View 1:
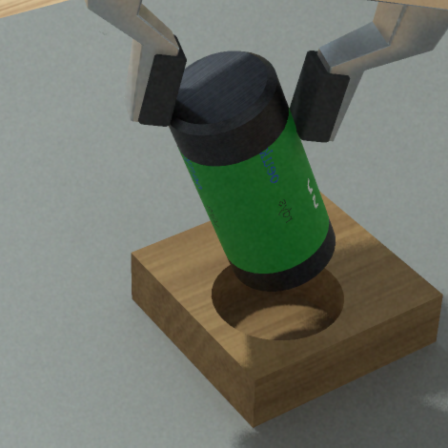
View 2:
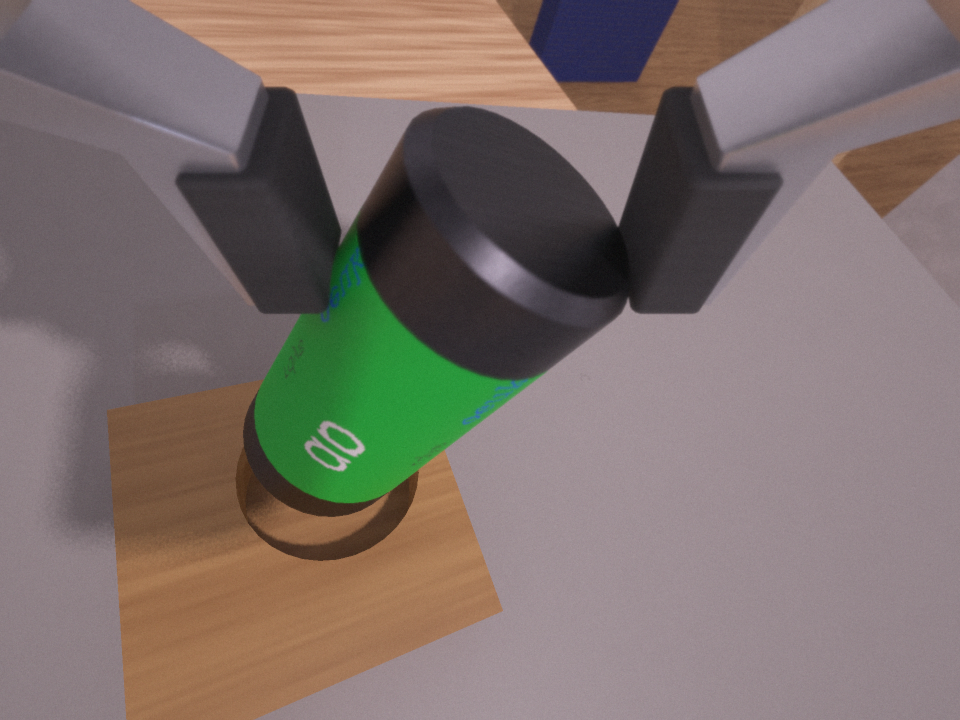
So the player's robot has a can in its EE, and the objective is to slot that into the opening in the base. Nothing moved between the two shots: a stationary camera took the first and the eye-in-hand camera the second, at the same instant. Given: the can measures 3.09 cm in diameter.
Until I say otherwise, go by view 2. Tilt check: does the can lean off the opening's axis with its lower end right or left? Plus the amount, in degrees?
Left, 20°
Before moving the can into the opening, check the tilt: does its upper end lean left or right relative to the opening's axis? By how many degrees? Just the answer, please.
Right, 20°
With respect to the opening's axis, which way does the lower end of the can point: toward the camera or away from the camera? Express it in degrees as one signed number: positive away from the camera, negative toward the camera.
-1
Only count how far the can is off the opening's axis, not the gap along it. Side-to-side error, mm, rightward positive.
-1.4 mm
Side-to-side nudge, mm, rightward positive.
1.4 mm
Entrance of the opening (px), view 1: (277, 295)
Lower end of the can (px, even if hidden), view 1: (284, 254)
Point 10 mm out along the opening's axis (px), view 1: (279, 269)
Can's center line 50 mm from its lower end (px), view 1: (235, 132)
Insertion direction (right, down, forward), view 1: [0.03, 0.79, 0.62]
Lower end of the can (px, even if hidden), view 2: (325, 441)
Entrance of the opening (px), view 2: (331, 468)
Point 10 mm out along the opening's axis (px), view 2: (332, 451)
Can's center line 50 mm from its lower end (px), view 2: (458, 289)
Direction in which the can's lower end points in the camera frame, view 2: [-0.55, 0.50, 0.67]
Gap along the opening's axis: 15.5 mm
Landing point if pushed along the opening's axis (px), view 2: (325, 467)
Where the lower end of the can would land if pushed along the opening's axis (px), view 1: (282, 294)
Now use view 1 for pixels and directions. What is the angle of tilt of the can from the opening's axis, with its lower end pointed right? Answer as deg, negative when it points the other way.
17
